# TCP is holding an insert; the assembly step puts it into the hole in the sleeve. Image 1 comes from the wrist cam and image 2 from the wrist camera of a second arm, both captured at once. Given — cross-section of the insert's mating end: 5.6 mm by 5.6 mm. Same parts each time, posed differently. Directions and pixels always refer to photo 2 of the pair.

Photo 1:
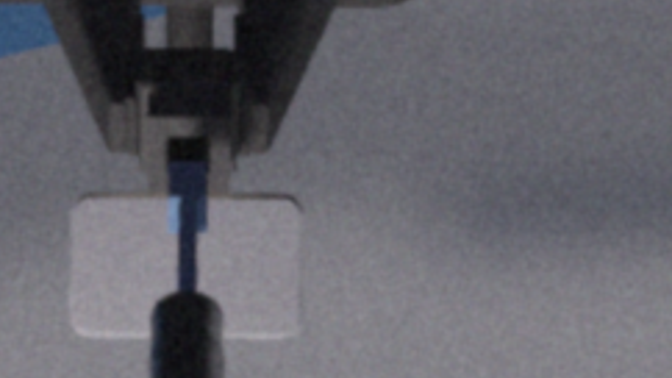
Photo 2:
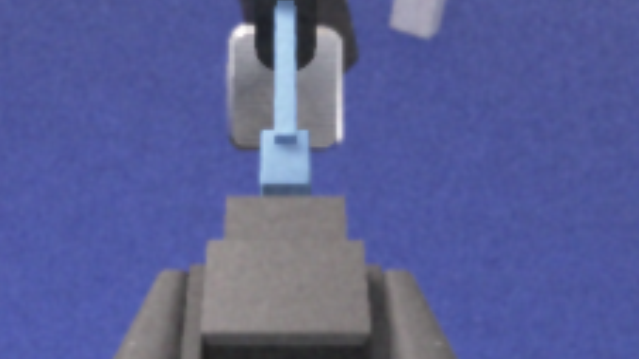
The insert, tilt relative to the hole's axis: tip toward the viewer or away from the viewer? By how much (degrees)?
0°
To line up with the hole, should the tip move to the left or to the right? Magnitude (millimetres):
0.0 mm
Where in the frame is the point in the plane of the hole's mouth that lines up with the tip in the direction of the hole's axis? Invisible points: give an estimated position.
(285, 244)
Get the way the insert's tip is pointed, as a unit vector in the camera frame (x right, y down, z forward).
[0.00, 0.45, -0.89]

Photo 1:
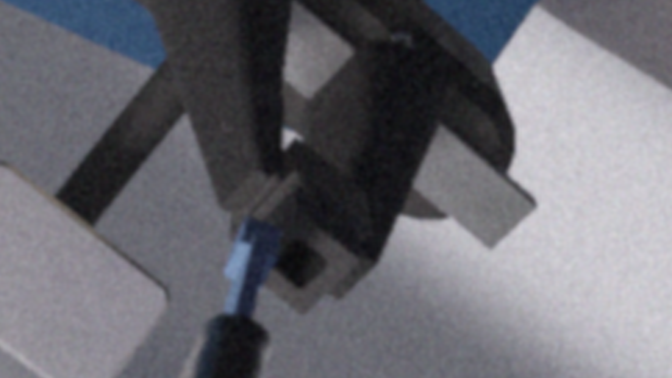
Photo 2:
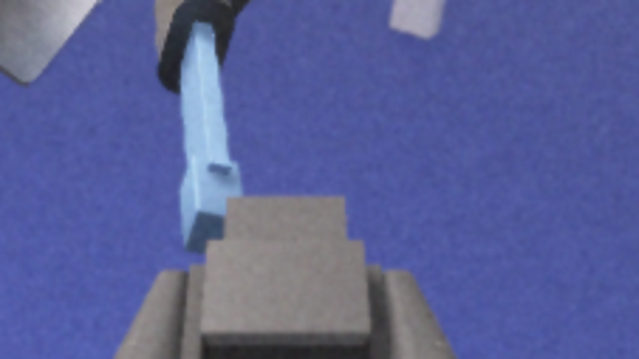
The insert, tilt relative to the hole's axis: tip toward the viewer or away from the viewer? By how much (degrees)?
1° toward
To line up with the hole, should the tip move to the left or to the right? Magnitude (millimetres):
7.6 mm right
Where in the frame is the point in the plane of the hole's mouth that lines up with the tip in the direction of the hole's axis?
(214, 238)
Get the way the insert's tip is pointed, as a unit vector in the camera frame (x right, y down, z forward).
[0.10, 0.44, -0.89]

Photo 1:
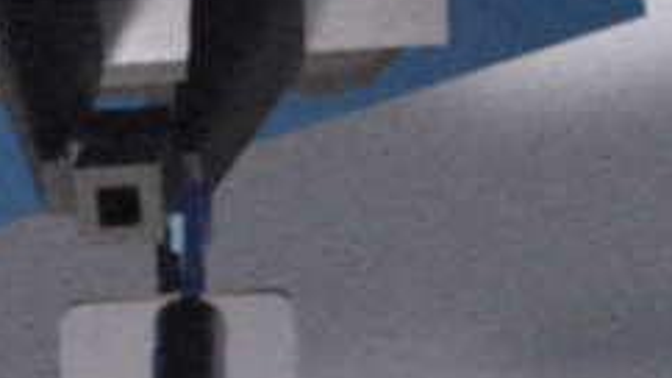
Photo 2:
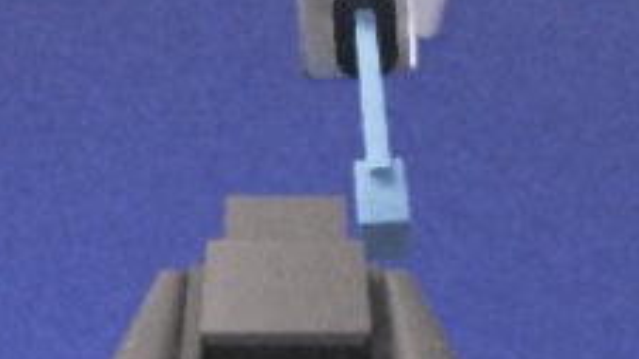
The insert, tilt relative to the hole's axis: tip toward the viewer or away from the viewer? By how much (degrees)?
4° away
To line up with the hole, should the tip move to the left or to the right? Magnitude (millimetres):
10.9 mm left
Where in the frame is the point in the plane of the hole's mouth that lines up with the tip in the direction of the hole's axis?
(387, 255)
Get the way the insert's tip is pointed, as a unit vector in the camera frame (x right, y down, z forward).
[0.01, 0.50, -0.86]

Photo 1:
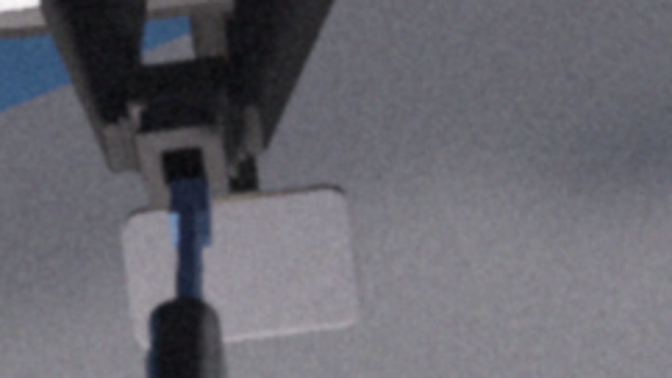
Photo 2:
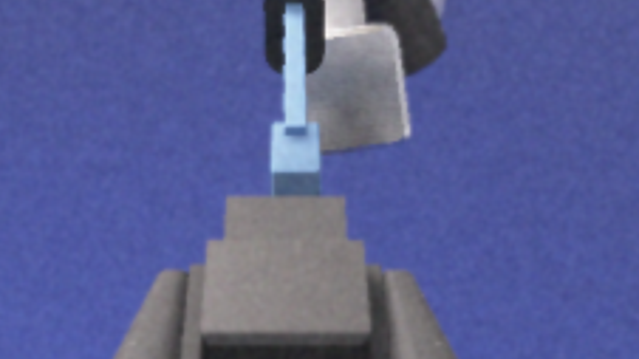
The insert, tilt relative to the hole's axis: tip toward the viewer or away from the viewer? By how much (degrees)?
2° toward
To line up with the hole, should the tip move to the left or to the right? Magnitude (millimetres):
1.2 mm left
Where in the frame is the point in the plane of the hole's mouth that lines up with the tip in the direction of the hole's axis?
(297, 246)
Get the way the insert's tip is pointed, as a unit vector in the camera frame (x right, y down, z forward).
[0.00, 0.41, -0.91]

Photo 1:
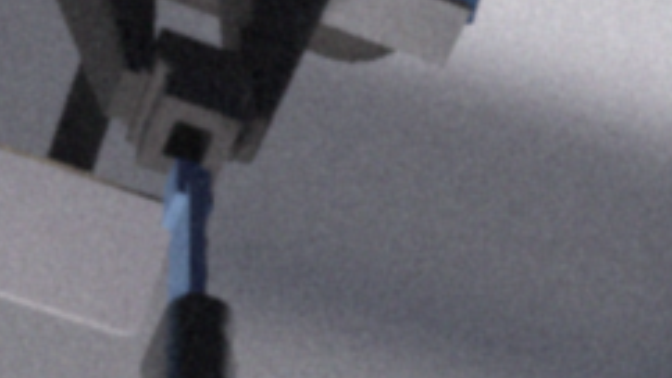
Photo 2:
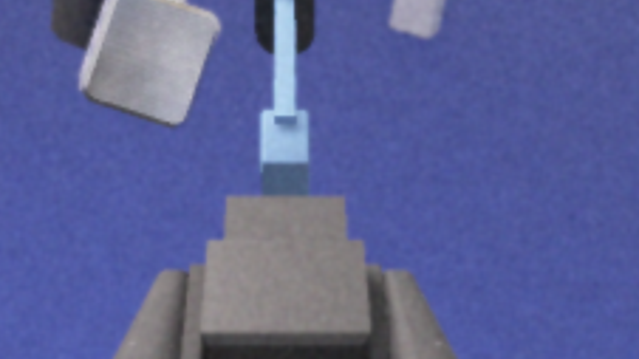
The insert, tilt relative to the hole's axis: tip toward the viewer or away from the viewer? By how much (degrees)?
0°
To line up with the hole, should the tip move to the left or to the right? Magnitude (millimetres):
0.0 mm
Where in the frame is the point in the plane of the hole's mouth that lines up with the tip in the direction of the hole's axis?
(285, 245)
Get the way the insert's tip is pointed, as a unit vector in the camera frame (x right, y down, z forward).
[0.00, 0.45, -0.89]
